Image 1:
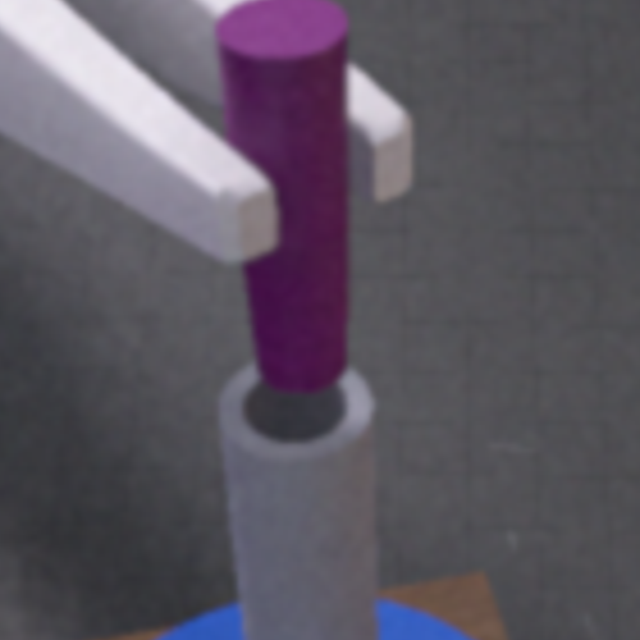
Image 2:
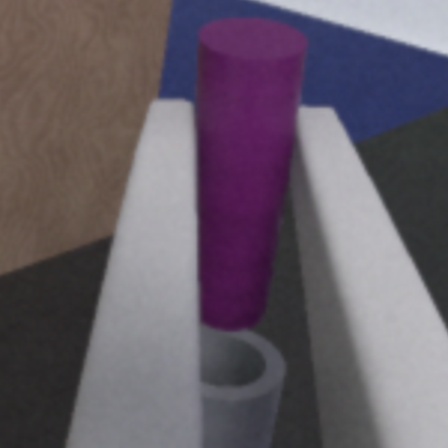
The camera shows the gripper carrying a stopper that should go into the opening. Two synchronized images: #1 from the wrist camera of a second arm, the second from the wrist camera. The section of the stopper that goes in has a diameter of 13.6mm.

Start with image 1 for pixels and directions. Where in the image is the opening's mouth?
(295, 405)
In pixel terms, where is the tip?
(302, 366)
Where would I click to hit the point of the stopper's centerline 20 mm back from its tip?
(293, 225)
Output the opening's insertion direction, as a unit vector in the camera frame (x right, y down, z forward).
[0.02, 0.58, 0.82]
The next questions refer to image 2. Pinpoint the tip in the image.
(228, 308)
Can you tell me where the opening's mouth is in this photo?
(221, 360)
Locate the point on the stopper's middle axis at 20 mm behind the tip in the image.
(238, 197)
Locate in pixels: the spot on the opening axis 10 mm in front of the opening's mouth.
(230, 307)
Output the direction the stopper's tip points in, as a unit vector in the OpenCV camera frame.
[-0.06, 0.91, 0.40]
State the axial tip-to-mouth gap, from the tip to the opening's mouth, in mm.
8
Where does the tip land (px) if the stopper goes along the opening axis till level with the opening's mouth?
(221, 351)
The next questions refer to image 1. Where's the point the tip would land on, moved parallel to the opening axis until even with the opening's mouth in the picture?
(305, 415)
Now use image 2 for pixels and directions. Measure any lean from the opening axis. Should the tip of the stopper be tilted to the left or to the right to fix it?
The tip should be tilted to the left.
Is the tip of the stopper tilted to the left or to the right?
The tip is tilted to the right.
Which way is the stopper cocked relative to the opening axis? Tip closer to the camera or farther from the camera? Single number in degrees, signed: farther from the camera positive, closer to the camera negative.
5
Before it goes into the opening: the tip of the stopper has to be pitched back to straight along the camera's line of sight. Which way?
Toward the lens
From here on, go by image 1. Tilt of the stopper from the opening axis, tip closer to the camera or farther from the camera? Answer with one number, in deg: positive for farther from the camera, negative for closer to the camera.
-6
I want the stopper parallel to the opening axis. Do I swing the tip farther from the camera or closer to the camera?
Farther
